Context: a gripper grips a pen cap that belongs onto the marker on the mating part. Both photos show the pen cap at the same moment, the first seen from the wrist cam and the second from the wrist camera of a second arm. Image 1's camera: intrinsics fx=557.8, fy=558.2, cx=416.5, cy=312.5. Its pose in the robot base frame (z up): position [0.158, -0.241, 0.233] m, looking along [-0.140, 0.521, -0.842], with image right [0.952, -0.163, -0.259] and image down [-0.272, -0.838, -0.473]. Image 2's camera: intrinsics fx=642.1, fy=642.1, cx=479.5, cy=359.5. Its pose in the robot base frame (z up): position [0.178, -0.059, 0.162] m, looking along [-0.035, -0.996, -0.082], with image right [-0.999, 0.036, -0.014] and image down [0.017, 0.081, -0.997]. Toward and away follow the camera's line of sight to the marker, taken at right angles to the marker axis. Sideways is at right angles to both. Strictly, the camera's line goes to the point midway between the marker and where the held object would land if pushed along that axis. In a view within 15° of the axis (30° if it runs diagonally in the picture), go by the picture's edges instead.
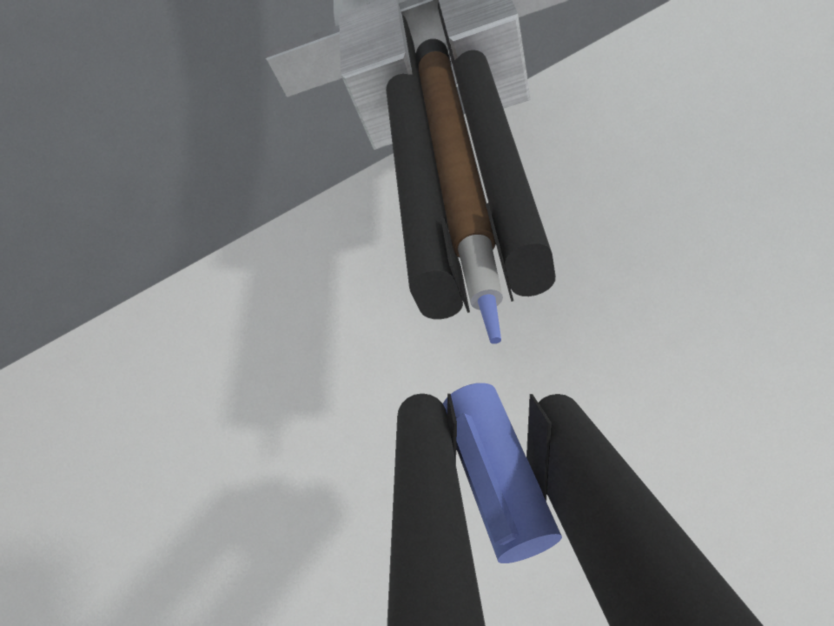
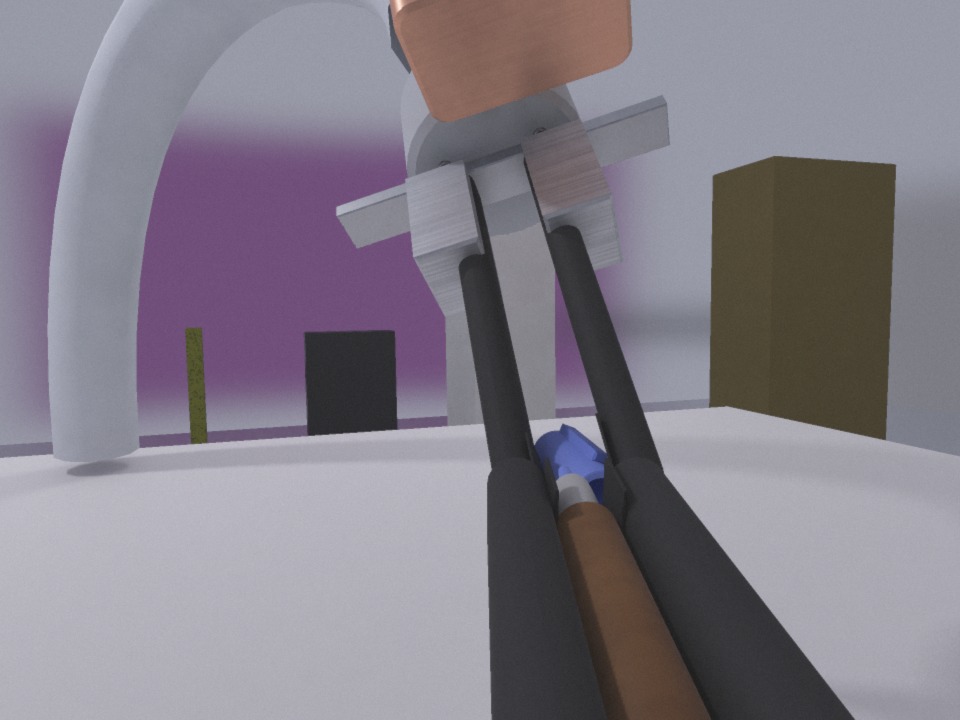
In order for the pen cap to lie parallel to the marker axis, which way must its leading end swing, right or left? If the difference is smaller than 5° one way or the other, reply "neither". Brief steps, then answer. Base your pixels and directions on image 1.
Leading end at [468, 398]
30 mm back along its center line: [524, 536]
If it were straight, that would be at [493, 544]
The difference has a component of 32.0 px right
At about 5.51 px/mm, that's 32.0 / 5.51 = 5.8 mm
Its back end leans asin(5.8 / 30) = 11° that way, so its leading end points left
Final answer: right
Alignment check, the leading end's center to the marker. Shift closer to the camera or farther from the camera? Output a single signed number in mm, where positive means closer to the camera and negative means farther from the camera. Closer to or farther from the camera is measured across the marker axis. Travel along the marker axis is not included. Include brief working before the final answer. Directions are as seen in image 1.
Image 1: leading end at [468, 398], marker at [495, 340]
Image 2: leading end at [599, 497], marker at [564, 471]
Let g be the gap along the axis, d the offset away from image 1's camera, and s the offset to the right in image 1
s ≈ -8.0 mm
In image 1 it looks 11.0 mm out along the axis: 0.84 g + 0.54 d + 0.02 s = 11.0
In image 2 it looks -7.9 mm out along the axis: 0.37 g - 0.9 d + 0.23 s = -7.9
Solving: g = 7.1 mm, d = 9.6 mm
Final answer: +9.6
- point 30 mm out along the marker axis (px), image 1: [527, 481]
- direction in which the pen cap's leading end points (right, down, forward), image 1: [-0.29, -0.74, 0.61]
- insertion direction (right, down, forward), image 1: [-0.10, -0.79, 0.60]
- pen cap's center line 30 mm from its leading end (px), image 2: [557, 455]
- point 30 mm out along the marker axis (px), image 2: [548, 428]
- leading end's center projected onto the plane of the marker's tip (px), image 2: [605, 511]
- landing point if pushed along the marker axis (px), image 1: [463, 371]
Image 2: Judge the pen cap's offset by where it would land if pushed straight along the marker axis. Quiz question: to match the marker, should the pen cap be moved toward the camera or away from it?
Toward it
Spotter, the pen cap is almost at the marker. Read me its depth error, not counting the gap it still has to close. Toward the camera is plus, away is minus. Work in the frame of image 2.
-11.6 mm
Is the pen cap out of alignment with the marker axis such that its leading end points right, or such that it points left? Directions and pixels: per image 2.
right
